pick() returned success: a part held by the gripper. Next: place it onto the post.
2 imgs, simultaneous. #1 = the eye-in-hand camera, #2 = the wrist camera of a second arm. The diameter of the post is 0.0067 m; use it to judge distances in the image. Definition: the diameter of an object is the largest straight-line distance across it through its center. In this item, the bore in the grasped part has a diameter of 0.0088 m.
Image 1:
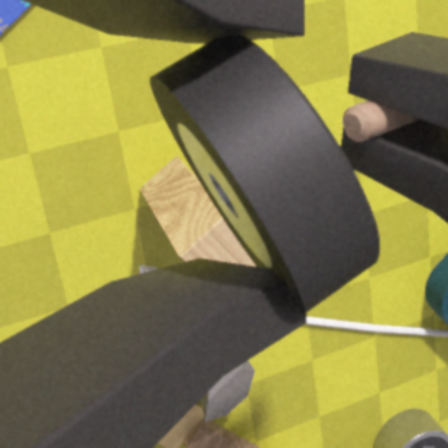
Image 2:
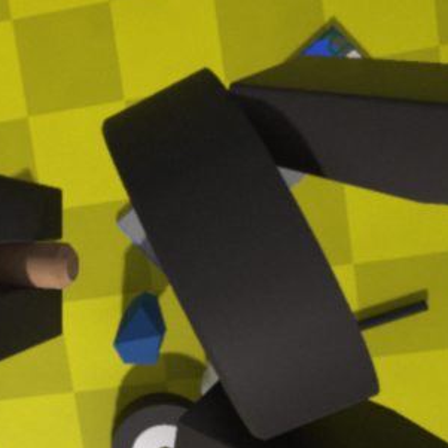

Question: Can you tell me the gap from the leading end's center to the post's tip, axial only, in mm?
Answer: 15.4 mm

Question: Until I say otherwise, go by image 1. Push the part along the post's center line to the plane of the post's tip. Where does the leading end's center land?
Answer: x=357, y=125

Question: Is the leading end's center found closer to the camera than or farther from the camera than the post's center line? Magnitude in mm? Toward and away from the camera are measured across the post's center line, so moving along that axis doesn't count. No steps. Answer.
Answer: Closer, 1.3 mm

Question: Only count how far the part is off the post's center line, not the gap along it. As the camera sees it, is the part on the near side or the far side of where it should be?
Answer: the near side

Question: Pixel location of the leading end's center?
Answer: x=297, y=147

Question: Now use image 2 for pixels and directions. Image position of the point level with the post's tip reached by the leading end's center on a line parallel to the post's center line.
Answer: x=69, y=270

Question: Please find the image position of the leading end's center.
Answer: x=177, y=275

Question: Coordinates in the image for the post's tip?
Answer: x=73, y=265

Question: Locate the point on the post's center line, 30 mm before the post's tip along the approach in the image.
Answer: x=296, y=275

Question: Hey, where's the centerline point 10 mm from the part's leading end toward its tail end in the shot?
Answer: x=248, y=242

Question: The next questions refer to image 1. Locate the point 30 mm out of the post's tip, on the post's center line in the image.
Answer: x=225, y=171

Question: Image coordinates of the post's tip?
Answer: x=352, y=125

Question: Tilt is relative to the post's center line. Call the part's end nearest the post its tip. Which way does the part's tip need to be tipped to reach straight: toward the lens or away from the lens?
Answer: Away from the lens, by 27.8°.

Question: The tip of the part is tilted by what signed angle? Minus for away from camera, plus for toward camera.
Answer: +27.8°
